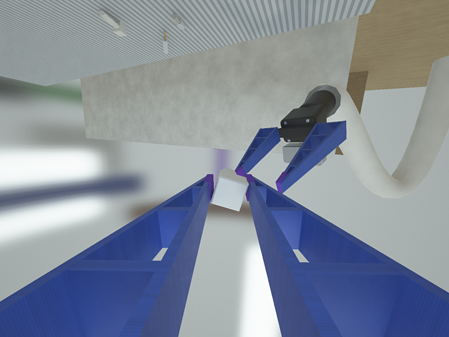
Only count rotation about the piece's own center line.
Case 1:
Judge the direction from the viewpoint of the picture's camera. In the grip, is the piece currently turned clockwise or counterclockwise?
Clockwise
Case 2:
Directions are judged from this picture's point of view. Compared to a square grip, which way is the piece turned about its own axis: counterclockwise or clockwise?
Clockwise
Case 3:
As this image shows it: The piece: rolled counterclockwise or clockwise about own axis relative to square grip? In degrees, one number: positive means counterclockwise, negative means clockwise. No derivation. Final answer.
-18
